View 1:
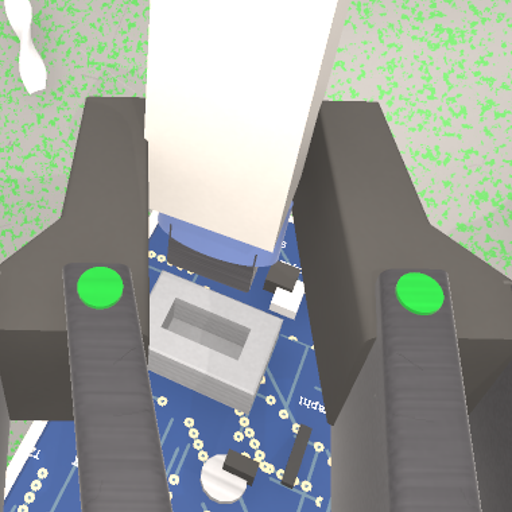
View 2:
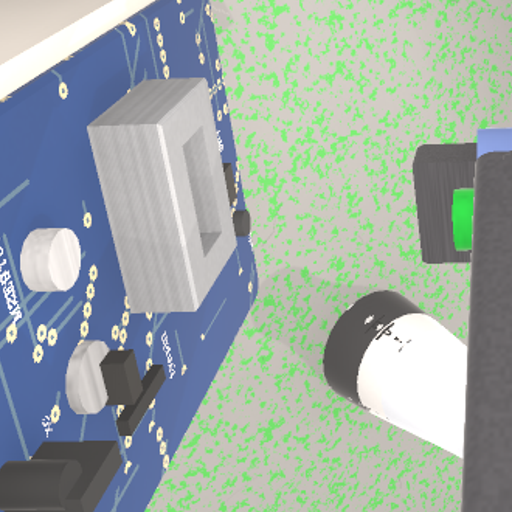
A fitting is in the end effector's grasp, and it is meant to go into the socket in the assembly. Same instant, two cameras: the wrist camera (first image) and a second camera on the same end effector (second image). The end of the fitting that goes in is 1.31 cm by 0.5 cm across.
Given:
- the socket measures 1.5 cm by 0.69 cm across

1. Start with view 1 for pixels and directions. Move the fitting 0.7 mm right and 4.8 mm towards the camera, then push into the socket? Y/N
No. That move goes the wrong way. Move the fitting 0.7 mm right and 4.8 mm away from the camera. Then push it straight in.

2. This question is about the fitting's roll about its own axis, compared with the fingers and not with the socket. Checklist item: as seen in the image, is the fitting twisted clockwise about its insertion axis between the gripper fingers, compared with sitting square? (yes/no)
Yes

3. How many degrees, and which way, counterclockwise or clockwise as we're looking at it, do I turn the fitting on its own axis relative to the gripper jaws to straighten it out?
22.9 degrees counterclockwise
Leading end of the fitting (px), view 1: x=212, y=265
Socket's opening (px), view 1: x=205, y=328
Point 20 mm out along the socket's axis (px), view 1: x=216, y=267
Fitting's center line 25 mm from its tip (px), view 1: x=229, y=160
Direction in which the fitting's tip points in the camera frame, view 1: [-0.01, 0.68, 0.73]
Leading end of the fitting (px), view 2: x=419, y=204
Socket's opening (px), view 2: x=203, y=191
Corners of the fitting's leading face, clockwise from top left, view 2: x=417, y=147, x=426, y=240, x=422, y=260, x=412, y=165
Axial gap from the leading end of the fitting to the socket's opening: 27.5 mm
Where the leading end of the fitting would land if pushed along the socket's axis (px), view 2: x=190, y=212
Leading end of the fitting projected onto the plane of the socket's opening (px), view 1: x=198, y=350

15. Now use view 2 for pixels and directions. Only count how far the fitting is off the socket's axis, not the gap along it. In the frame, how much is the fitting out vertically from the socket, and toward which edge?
2.4 mm, toward the bottom edge

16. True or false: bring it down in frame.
False

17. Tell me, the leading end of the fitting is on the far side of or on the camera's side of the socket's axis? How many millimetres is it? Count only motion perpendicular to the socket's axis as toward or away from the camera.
4.2 mm to the camera's side
